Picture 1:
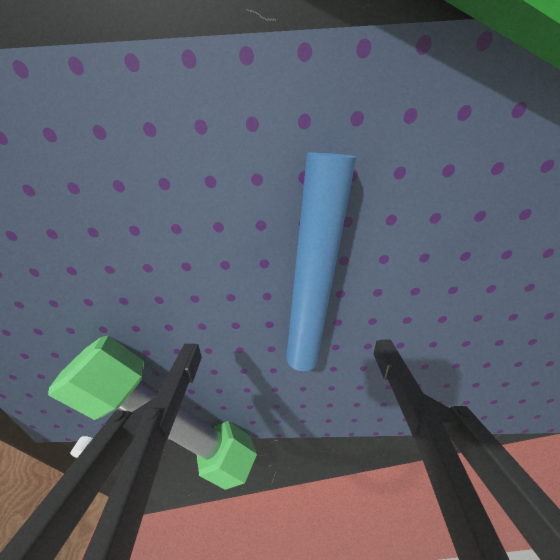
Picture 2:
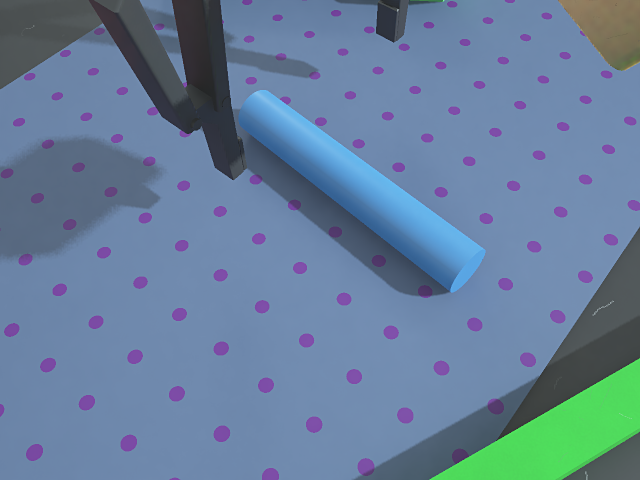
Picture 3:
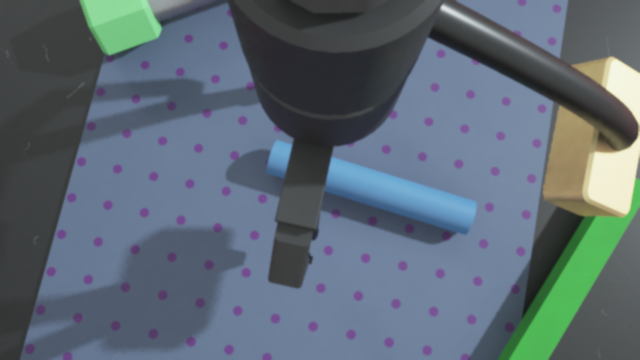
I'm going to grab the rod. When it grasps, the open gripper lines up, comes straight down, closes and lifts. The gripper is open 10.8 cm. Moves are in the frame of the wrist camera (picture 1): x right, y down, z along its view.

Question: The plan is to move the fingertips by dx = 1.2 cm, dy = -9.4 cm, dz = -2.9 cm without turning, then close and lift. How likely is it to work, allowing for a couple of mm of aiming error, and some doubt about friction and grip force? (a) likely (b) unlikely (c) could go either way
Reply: a

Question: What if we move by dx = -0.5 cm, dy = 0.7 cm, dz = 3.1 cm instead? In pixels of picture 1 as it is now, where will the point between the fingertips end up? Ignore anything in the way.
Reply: (278, 346)

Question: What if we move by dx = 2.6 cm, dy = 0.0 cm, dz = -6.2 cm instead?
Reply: (362, 395)

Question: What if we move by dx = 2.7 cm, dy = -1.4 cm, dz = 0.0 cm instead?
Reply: (330, 326)
